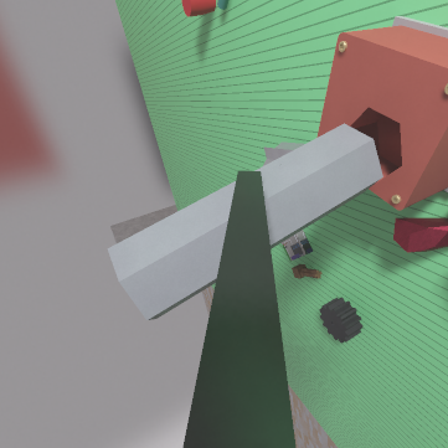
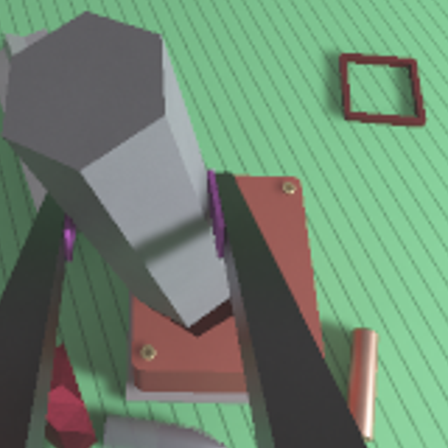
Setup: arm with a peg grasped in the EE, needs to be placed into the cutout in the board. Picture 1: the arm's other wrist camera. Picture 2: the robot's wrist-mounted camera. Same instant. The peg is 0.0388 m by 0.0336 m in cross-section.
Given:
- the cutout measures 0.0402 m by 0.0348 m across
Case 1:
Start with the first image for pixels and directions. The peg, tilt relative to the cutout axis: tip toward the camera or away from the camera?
Toward
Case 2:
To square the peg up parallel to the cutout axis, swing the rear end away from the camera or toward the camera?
Toward
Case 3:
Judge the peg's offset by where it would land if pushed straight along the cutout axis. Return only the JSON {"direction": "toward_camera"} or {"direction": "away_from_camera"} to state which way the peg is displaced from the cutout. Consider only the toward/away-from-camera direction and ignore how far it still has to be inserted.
{"direction": "away_from_camera"}
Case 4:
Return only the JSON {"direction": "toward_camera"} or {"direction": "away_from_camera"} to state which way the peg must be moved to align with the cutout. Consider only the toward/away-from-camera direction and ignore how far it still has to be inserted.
{"direction": "toward_camera"}
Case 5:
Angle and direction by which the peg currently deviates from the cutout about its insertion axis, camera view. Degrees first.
2° counterclockwise
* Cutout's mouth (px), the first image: [371, 147]
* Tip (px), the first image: [354, 159]
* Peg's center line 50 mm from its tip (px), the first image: [277, 203]
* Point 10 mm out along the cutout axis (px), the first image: [358, 151]
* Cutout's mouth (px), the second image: [195, 279]
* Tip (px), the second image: [184, 269]
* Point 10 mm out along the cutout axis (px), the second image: [196, 270]
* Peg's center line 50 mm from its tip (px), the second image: [156, 218]
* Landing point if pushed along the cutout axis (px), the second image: [183, 278]
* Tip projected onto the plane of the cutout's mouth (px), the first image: [368, 154]
